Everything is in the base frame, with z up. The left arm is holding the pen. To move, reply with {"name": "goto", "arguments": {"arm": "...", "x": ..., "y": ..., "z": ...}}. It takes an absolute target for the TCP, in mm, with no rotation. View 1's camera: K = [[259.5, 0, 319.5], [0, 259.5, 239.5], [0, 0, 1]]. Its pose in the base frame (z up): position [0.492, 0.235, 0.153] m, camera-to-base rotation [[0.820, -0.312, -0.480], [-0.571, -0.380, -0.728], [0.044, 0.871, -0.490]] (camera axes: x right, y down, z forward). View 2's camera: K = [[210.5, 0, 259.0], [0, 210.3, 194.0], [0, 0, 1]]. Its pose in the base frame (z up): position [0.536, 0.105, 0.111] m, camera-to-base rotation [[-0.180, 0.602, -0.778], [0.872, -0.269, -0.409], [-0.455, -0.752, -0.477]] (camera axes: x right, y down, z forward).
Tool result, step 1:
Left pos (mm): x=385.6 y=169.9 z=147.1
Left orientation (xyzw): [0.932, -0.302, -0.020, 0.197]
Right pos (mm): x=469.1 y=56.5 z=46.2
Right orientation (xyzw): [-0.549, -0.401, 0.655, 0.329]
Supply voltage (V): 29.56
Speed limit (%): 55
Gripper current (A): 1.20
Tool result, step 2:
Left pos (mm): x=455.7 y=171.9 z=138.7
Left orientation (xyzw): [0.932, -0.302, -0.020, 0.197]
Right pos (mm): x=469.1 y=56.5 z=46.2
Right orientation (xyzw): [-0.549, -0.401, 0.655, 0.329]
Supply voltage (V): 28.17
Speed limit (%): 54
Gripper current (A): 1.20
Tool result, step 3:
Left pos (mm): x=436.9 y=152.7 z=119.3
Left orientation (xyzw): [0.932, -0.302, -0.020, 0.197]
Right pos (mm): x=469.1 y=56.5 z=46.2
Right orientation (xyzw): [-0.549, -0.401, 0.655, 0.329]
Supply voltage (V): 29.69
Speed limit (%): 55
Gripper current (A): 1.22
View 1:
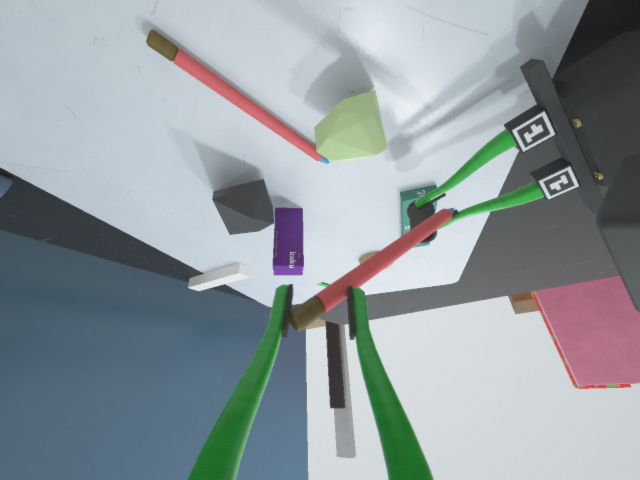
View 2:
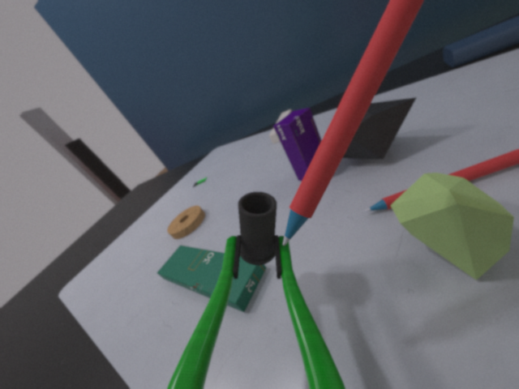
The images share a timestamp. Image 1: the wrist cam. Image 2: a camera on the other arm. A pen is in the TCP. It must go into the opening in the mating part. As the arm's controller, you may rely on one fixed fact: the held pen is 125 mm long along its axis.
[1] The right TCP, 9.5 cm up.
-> {"name": "goto", "arguments": {"arm": "right", "x": 469.1, "y": 56.5, "z": 141.2}}
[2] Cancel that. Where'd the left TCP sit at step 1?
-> x=385.6 y=169.9 z=147.1
